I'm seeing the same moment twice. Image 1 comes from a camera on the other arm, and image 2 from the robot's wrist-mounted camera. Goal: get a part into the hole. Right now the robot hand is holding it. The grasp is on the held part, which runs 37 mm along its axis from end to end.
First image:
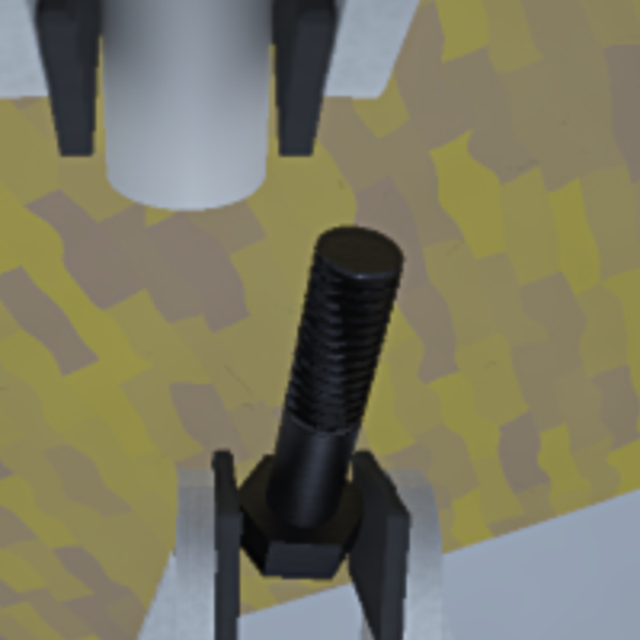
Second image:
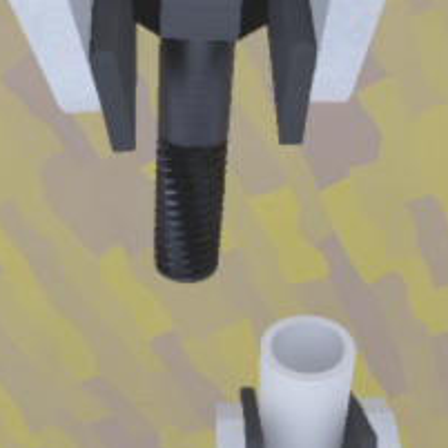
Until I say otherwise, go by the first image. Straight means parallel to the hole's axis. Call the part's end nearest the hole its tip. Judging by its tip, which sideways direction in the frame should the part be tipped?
Left

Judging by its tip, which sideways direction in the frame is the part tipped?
Right

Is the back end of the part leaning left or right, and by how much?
Left, 5°

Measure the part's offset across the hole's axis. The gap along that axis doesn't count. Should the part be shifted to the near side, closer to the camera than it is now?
Yes

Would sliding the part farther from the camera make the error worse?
Yes

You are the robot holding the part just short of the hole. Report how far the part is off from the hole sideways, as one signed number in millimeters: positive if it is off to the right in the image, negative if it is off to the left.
+14 mm

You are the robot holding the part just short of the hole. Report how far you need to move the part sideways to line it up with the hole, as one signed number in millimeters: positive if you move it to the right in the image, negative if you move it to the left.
-14 mm
